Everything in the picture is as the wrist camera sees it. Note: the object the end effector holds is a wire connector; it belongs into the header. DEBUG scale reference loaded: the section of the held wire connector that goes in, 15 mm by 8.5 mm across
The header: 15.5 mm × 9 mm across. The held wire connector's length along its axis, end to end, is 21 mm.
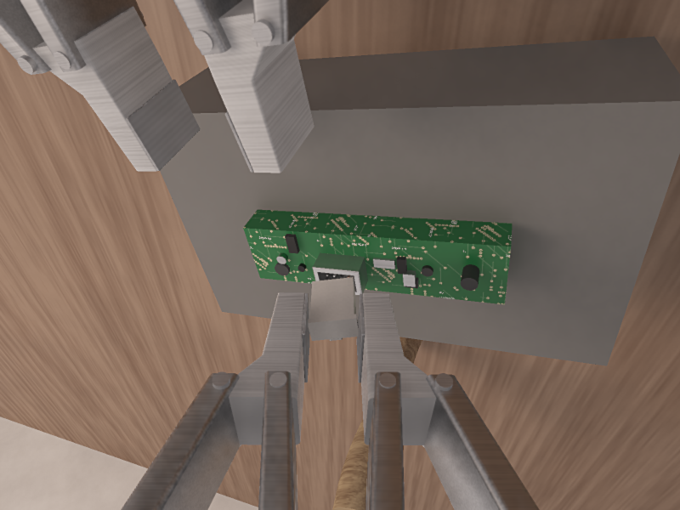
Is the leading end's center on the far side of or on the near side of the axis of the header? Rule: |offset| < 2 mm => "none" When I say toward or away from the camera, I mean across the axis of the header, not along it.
Near side
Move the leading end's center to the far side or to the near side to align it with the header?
Far side
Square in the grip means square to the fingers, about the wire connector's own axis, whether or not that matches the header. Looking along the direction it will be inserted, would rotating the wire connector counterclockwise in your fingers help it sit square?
No
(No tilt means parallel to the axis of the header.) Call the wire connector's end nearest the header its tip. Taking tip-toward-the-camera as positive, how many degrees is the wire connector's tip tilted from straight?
-8.2 degrees
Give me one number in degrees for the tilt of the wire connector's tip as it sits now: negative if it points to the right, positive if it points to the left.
+16.1°
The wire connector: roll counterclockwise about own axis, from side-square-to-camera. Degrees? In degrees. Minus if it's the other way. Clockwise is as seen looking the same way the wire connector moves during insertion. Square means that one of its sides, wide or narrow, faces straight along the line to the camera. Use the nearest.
8.8
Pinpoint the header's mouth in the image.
(337,282)
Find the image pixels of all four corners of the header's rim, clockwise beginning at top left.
(317,271), (354,275), (356,292), (321,288)
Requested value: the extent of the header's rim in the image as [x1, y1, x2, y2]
[317, 271, 356, 292]
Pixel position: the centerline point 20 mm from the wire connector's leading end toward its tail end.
(333,327)
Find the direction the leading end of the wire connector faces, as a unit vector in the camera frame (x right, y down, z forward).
[0.00, -0.62, 0.78]
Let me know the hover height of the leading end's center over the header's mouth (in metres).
0.0095 m
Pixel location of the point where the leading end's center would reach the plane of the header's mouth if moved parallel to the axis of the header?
(341,270)
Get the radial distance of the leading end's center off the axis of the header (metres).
0.0071 m
